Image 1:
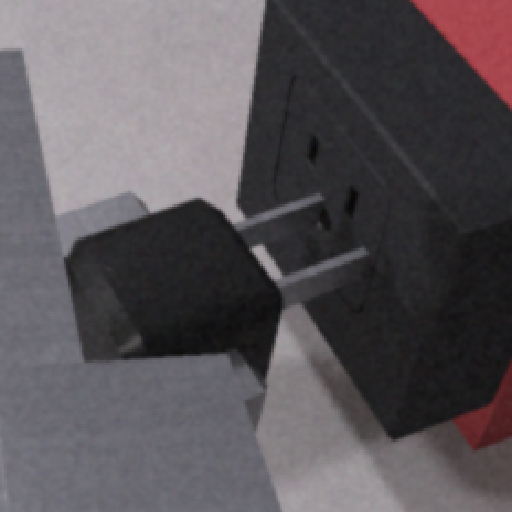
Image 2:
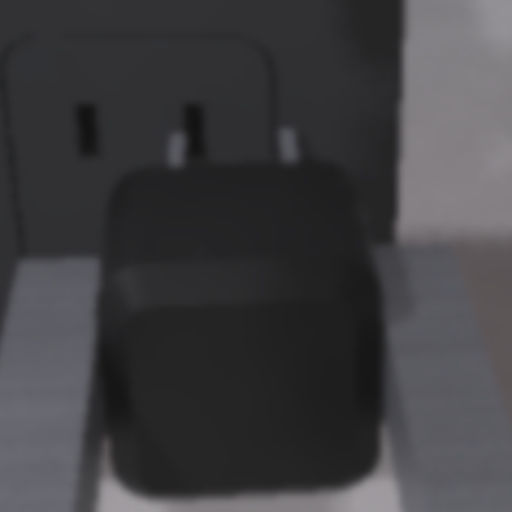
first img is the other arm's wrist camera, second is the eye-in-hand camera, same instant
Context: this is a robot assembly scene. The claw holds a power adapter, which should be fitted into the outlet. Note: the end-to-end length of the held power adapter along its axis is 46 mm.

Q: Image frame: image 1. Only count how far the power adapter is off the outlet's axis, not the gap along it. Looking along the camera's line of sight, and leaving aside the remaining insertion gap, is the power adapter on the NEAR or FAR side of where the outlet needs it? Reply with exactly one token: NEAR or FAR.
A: NEAR
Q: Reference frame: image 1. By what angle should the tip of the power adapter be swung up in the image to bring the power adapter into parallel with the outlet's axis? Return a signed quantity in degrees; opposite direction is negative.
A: -2
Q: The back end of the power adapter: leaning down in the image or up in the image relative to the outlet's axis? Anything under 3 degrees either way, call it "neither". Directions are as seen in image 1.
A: neither
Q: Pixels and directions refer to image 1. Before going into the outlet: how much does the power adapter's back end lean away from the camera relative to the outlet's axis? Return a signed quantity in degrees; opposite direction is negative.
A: -3
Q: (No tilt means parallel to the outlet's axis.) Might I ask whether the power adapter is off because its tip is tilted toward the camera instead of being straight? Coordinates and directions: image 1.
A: No
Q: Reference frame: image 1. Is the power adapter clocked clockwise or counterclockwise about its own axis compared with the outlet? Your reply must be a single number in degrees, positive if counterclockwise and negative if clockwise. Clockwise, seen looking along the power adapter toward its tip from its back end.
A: 1
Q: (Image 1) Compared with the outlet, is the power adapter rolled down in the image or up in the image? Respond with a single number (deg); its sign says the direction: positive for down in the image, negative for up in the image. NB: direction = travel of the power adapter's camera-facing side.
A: -1
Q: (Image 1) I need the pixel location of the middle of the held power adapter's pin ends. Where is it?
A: [336, 254]
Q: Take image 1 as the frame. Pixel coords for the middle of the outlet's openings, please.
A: [326, 195]
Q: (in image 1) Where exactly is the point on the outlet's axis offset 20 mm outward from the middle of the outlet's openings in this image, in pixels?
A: [222, 229]
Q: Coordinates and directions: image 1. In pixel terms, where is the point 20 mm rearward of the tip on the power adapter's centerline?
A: [232, 293]
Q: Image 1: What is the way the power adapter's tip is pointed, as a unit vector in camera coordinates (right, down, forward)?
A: [0.92, -0.28, 0.28]
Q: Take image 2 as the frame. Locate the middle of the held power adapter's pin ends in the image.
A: [235, 194]
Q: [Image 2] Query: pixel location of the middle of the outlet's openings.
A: [143, 170]
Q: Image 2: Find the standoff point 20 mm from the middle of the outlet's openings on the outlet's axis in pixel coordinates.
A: [128, 249]
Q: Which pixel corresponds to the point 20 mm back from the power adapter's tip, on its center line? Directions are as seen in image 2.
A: [238, 272]
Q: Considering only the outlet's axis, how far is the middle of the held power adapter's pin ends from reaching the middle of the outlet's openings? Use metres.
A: 0.0044 m
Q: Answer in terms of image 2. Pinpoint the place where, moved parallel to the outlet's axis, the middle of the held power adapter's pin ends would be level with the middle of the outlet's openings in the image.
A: [236, 178]
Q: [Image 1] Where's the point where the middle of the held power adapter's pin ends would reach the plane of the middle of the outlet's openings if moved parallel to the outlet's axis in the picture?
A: [359, 246]
